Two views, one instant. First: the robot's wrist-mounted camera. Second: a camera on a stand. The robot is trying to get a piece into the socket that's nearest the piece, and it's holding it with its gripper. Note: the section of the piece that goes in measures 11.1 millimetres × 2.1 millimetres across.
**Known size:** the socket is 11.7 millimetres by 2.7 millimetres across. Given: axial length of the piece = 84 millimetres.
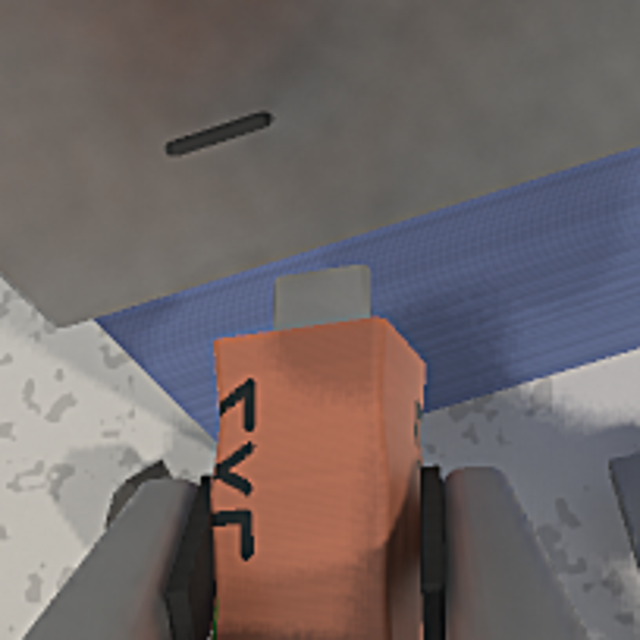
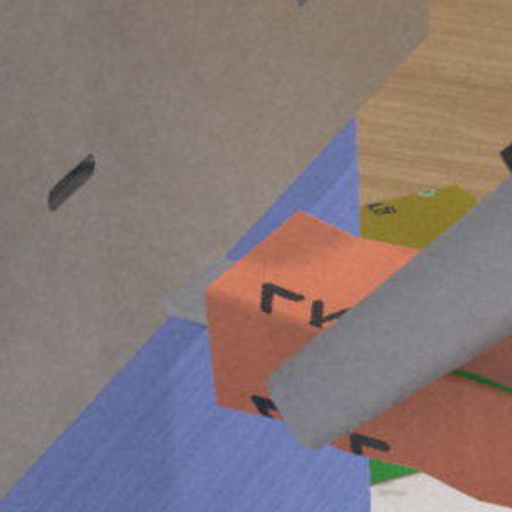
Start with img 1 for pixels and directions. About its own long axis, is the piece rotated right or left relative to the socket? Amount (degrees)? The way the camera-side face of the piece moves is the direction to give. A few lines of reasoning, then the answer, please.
Across its leading end, its midline runs from (277,280) to (367,266)
Matched to the socket, that would run from (275,278) to (369,269)
So it's rolled about 7° left
Answer: 7° left
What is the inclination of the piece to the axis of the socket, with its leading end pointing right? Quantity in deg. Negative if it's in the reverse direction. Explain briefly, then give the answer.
Leading end at (322,273)
30 mm back along its center line: (323,552)
If it were straight, that would be at (388,537)
The difference has a component of 66.6 px left
At about 10.18 px/mm, that's 66.6 / 10.18 = 6.5 mm
Its back end leans asin(6.5 / 30) = 13° that way, so its leading end points right
Answer: +13
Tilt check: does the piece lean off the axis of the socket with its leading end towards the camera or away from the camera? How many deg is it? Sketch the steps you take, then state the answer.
If it were straight, the piece would be seen about 61° from end-on
It's seen about 66° from end-on
Its back end leans 66 - 61 = 5° away from the camera, so its leading end points towards the camera
Answer: 5° towards
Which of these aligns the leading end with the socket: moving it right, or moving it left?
left
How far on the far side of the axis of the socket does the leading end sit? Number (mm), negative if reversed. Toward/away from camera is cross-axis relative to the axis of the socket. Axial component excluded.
+12.4
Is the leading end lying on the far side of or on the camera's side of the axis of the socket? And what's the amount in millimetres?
12.4 mm to the far side
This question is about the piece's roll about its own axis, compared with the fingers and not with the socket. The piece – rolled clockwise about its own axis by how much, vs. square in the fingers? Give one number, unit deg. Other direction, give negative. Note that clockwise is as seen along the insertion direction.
-14
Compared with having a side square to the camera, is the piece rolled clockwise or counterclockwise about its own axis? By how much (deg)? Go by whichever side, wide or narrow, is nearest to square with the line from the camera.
21° counterclockwise
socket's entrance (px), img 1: (218,134)
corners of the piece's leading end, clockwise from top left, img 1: (274,277), (364,263), (370,270), (281,283)
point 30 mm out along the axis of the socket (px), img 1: (278,401)
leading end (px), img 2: (193,285)
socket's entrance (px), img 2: (71,182)
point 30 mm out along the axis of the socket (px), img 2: (329,216)
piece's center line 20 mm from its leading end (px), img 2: (342,336)
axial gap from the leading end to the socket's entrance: 11.2 mm
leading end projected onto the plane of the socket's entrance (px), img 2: (102,272)
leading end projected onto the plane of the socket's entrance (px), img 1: (300,186)
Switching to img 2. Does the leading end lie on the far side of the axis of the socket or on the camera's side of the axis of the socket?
far side
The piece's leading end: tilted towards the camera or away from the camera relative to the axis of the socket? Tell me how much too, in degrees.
10° away
